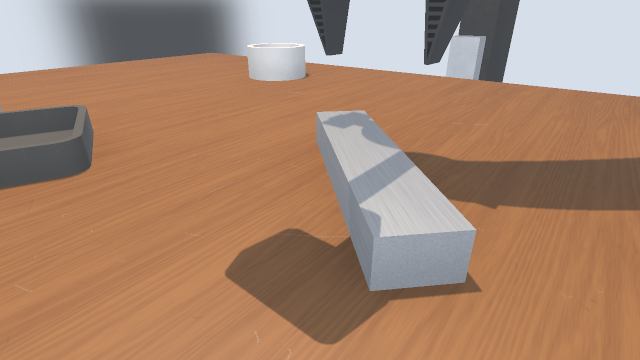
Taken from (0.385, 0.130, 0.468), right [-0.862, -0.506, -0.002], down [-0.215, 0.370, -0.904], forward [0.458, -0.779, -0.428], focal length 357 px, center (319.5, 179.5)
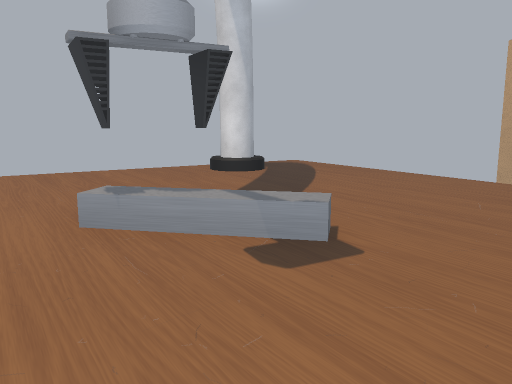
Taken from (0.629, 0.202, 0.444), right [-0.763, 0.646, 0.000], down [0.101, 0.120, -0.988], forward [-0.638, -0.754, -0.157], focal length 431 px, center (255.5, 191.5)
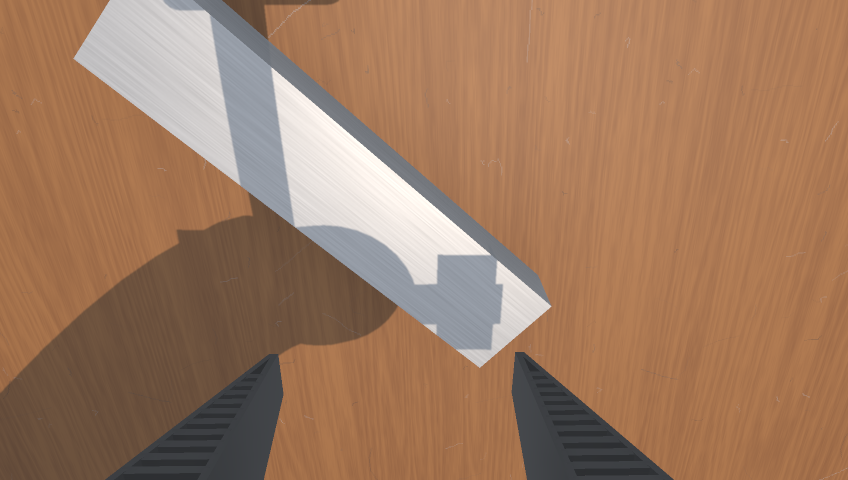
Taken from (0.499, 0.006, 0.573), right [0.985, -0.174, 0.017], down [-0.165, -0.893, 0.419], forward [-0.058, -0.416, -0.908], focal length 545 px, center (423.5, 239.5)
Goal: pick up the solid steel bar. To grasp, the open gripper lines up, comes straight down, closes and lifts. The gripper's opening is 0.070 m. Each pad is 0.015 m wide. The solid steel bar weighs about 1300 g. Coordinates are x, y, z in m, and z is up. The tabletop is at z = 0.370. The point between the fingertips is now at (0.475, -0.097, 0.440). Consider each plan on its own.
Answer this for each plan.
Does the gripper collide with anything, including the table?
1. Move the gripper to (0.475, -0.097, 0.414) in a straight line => No.
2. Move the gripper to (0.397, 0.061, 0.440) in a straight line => No.
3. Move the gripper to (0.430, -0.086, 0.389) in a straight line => Yes.
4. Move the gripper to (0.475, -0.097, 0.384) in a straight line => Yes.
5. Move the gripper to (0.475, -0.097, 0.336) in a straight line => Yes.
